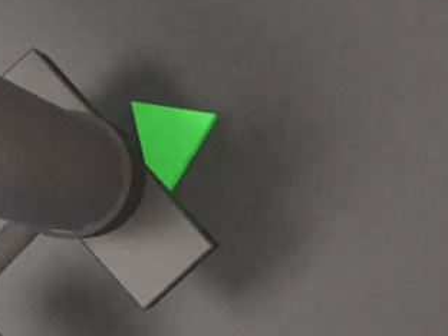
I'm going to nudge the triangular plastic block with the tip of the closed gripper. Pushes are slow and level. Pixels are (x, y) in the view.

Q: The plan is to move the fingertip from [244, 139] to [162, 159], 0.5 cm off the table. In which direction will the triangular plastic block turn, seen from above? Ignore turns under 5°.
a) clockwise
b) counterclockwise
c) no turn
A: a
